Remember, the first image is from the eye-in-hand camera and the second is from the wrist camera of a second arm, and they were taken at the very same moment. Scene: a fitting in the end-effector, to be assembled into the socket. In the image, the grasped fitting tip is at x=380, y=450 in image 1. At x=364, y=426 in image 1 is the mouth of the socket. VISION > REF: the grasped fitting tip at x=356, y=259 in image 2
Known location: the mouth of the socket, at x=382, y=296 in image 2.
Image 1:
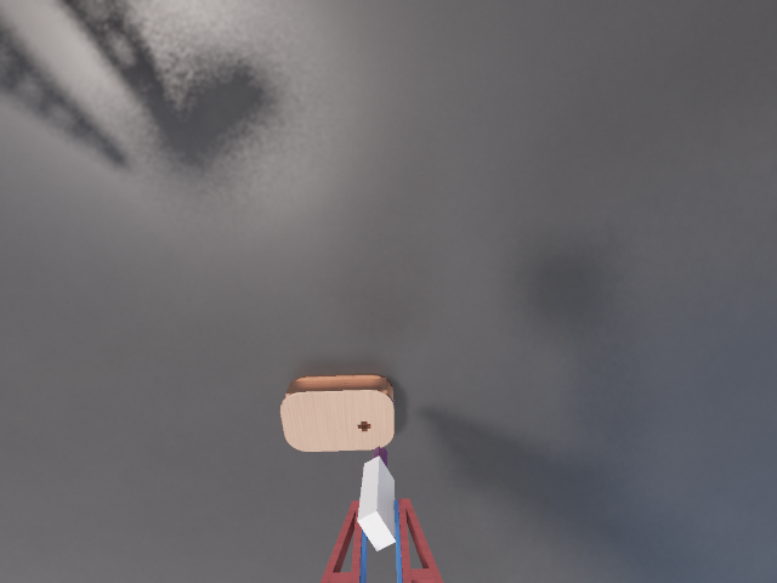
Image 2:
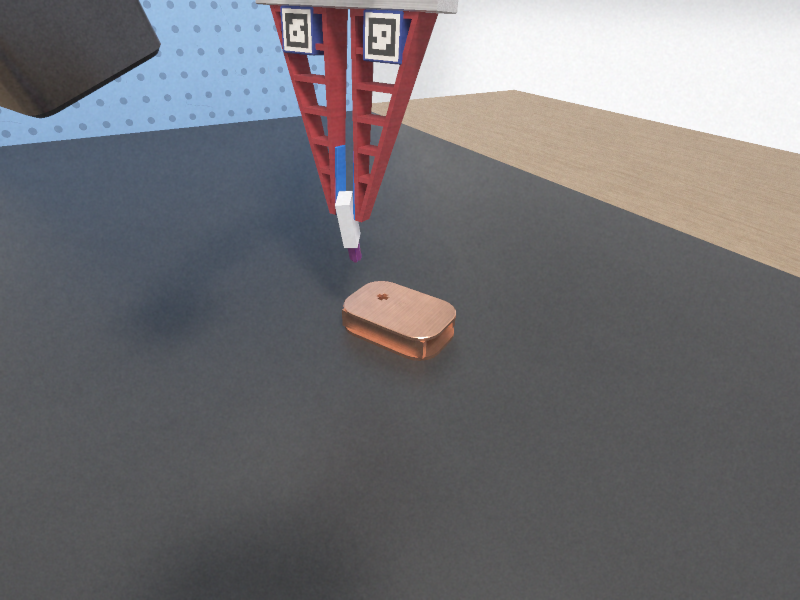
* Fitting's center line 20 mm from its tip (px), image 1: x=378, y=488
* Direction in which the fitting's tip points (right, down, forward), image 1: [0.00, -0.11, 0.99]
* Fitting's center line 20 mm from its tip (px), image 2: x=349, y=227
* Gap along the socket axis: 25 mm
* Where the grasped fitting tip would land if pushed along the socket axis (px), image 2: x=357, y=301
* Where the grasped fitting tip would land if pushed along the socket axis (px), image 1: x=380, y=408
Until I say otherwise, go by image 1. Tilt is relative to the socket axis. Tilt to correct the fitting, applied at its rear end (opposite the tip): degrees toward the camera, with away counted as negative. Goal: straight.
-13.4°
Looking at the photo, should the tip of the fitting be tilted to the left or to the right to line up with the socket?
To the left.
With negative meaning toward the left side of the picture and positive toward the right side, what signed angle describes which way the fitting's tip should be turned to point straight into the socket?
-2.2°
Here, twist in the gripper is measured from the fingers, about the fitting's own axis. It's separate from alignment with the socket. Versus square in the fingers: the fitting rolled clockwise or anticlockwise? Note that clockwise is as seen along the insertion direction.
Anticlockwise
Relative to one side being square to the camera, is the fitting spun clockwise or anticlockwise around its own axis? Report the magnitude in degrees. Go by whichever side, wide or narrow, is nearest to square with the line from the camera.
Can't tell exactly from this view: somewhere between 11.0 degrees anticlockwise and 43.0 degrees anticlockwise. A closer look or another angle would help.
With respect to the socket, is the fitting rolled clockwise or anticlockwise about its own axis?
Anticlockwise
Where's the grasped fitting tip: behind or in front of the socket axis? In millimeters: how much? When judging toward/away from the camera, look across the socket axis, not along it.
12 mm in front
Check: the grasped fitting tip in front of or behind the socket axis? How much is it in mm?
12 mm in front
